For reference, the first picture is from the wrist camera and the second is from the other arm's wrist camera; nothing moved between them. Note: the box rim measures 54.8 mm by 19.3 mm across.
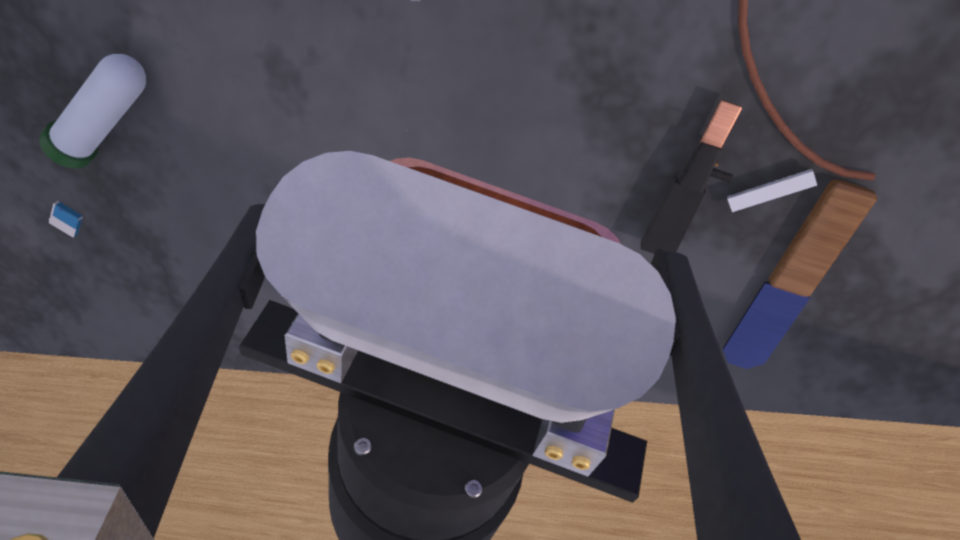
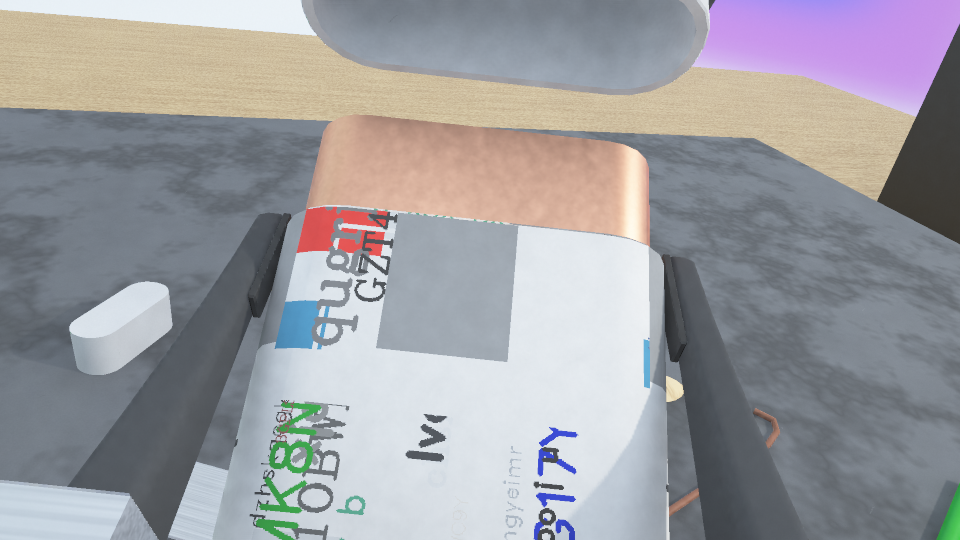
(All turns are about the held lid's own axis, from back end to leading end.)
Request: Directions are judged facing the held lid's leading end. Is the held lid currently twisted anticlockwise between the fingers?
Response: Yes
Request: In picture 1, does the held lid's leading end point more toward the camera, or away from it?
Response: Away
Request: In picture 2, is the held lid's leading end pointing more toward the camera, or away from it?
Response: Toward
